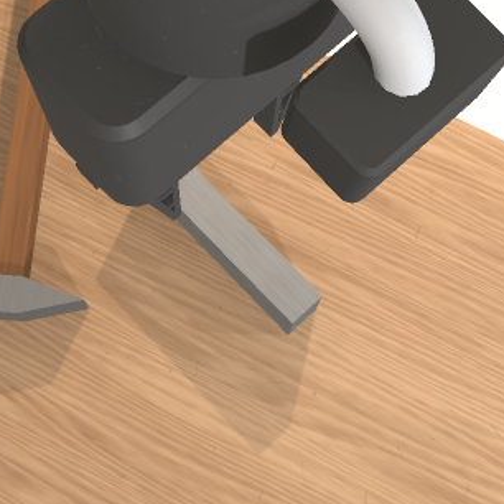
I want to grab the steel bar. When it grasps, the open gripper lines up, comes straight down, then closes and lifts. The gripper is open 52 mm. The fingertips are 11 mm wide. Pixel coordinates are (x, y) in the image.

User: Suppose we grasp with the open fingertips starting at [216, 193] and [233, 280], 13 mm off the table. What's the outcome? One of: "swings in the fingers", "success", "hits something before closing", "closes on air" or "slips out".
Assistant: hits something before closing
